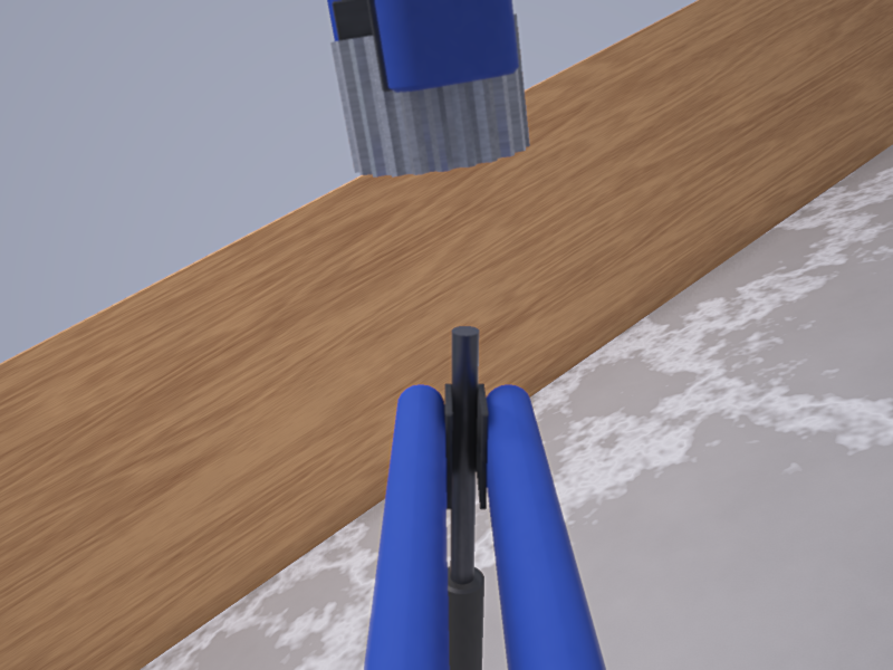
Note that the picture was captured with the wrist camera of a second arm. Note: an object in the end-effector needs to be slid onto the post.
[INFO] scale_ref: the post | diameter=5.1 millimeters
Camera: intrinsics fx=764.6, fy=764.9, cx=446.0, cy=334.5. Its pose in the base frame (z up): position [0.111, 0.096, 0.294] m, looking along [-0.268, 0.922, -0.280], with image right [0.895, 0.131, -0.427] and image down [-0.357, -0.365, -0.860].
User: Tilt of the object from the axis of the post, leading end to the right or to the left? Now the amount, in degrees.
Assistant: Right, 8°

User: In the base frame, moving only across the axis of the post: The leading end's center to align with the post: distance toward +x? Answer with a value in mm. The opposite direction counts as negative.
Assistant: 4

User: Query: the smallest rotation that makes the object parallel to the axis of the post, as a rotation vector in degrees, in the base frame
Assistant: [-1, 8, 1]

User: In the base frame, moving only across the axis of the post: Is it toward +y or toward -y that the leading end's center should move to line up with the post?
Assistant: -y

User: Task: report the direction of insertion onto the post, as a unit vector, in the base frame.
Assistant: [-0.43, 0.00, -0.90]

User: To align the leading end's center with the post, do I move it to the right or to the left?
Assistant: Right

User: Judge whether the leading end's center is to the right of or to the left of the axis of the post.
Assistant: Left

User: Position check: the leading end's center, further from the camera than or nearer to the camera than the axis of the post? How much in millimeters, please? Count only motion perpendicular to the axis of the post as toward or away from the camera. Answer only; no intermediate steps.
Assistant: Further, 4 mm

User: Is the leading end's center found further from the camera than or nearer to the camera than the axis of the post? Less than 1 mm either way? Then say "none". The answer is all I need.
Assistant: Further

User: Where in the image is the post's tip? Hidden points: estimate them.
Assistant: [465, 330]

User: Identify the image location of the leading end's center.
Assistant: [441, 156]

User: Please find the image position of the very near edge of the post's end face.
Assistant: [465, 335]

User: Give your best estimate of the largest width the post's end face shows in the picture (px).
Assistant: 27 px

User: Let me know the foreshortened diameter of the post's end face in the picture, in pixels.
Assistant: 10 px

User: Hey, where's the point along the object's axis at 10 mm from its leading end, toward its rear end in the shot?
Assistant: [432, 96]

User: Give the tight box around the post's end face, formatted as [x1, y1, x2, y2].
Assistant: [451, 325, 479, 335]

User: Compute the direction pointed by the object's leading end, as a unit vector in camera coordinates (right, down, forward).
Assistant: [0.14, 0.92, 0.37]

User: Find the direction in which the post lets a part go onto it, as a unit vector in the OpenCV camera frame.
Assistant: [0.00, 0.93, 0.37]

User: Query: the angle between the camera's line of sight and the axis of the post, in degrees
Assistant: 69°

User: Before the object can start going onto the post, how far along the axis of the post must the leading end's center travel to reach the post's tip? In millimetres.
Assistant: 31 mm

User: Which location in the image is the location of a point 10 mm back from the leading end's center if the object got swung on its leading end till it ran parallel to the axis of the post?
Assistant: [441, 96]

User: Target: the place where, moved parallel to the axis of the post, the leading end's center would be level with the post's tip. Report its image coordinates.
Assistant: [441, 322]
